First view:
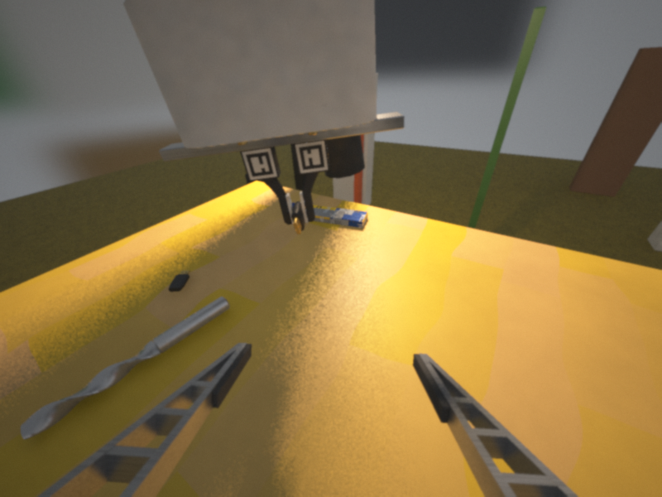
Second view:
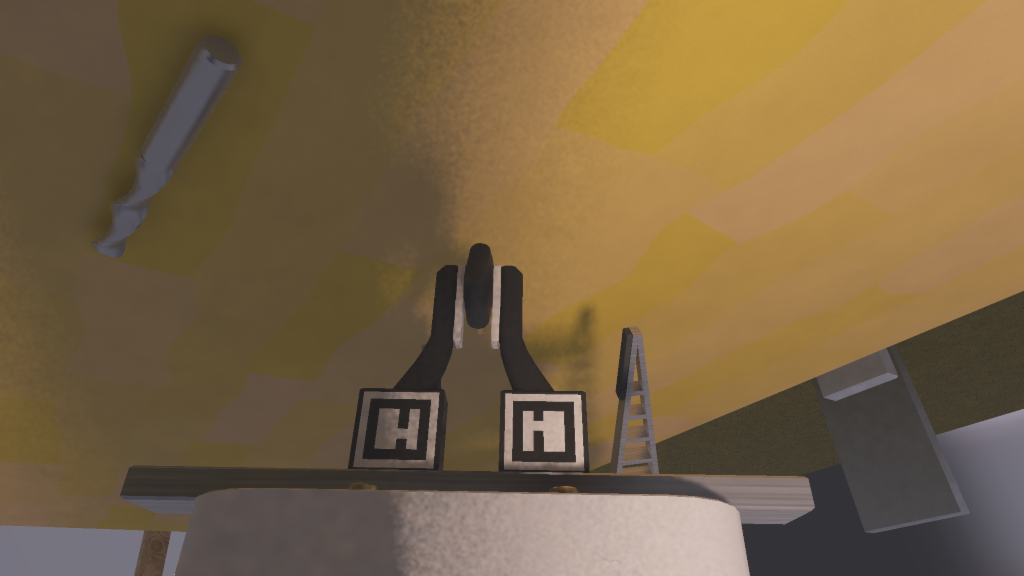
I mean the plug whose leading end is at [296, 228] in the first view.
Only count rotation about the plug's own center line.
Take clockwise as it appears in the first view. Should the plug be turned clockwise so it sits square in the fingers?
yes
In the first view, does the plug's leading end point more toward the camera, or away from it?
toward
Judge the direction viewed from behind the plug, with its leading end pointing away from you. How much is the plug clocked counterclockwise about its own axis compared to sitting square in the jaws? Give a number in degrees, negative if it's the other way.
-8.0
